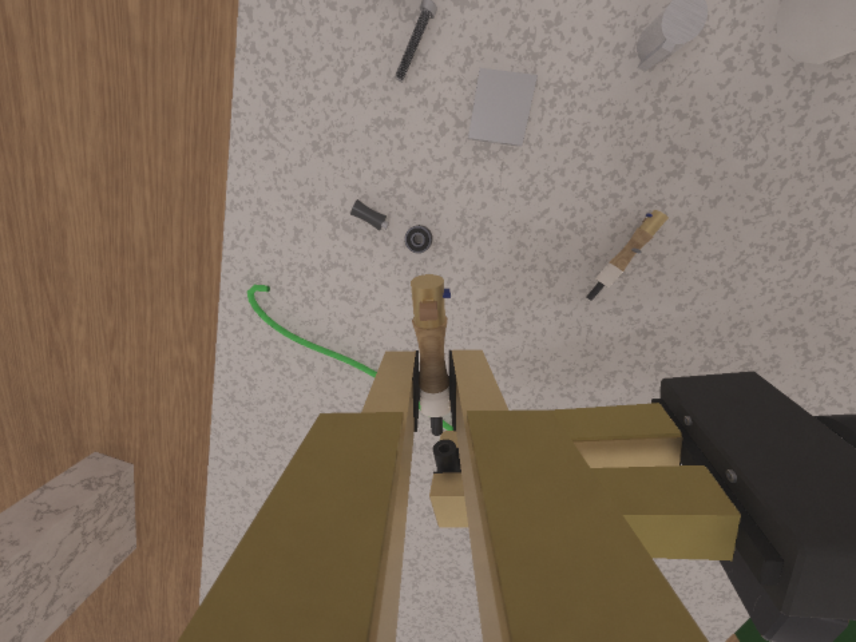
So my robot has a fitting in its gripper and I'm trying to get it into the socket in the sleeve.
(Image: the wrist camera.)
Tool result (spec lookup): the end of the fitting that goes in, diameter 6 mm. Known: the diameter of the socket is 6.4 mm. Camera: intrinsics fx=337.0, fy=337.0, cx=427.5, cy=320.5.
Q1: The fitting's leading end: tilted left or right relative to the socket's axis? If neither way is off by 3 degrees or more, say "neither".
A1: left
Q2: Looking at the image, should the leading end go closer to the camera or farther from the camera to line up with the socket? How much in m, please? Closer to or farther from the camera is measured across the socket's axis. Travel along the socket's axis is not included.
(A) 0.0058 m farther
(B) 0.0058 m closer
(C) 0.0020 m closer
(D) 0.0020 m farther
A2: A
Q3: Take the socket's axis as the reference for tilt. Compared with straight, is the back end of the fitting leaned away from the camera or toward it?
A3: Toward the camera
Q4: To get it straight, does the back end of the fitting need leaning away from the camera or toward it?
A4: Away from the camera
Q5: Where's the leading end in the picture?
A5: (437, 432)
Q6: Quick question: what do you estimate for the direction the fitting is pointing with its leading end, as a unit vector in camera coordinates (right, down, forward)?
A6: [0.06, 0.85, 0.53]
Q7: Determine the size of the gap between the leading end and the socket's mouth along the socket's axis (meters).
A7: 0.0163 m
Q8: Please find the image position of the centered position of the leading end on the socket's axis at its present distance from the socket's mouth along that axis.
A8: (439, 423)
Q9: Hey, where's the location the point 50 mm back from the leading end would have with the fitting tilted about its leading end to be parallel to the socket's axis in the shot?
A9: (418, 344)
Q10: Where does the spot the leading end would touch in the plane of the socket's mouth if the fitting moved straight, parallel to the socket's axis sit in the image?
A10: (442, 456)
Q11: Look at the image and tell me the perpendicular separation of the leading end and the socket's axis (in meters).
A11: 0.0061 m
